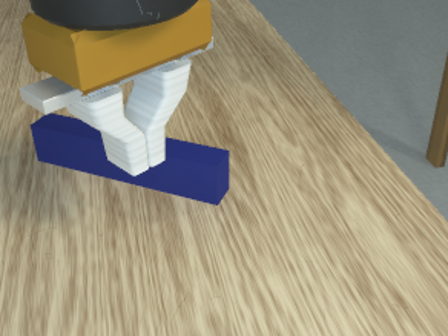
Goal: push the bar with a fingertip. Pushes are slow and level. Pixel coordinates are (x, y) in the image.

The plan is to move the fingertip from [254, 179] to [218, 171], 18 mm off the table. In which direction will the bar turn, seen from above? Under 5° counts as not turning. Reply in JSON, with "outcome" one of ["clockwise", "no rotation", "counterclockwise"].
{"outcome": "no rotation"}
